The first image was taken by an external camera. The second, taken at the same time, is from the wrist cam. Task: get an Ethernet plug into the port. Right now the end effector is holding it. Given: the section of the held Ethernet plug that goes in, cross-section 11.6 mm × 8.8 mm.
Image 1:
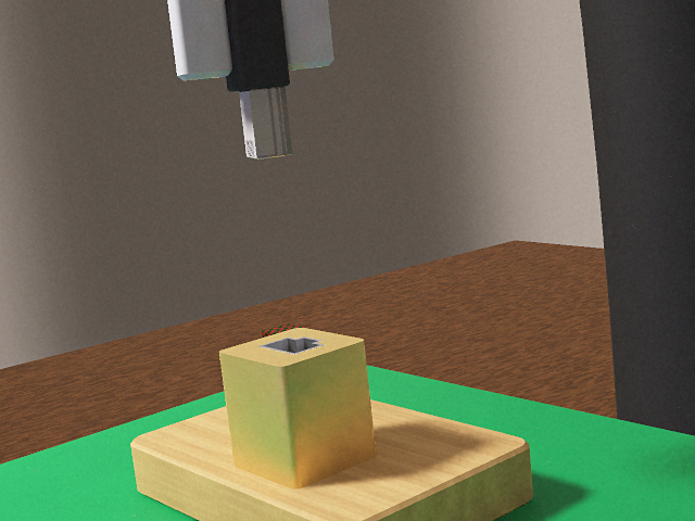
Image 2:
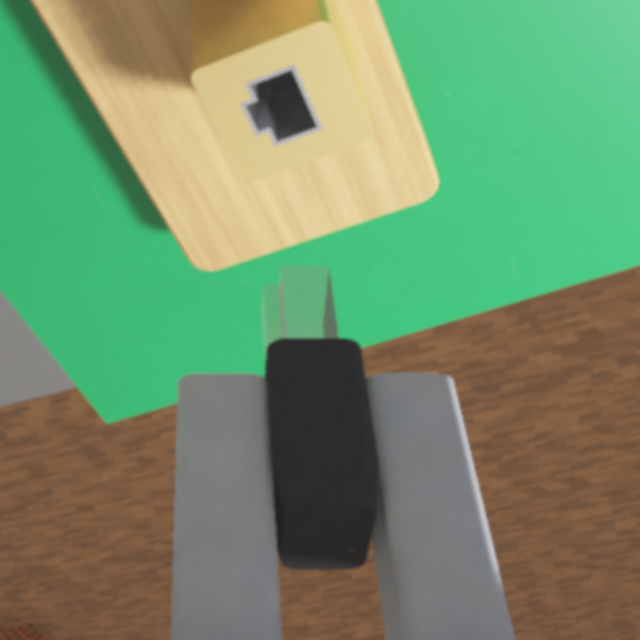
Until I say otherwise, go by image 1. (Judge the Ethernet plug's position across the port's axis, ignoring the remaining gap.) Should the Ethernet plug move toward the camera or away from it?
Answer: toward

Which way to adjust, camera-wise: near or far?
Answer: Near.
